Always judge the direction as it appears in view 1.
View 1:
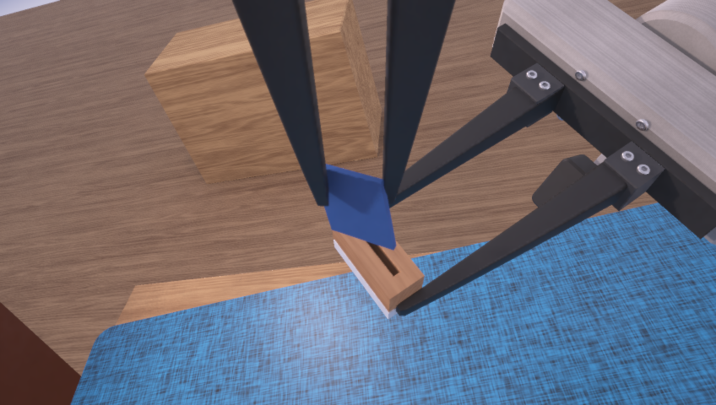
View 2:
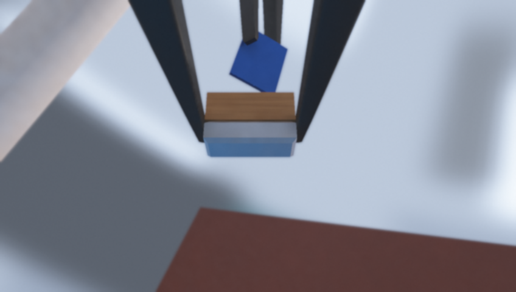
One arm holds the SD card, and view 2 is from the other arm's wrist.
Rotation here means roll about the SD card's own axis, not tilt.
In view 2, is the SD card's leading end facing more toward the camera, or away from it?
Toward
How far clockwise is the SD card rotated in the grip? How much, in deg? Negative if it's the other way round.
29
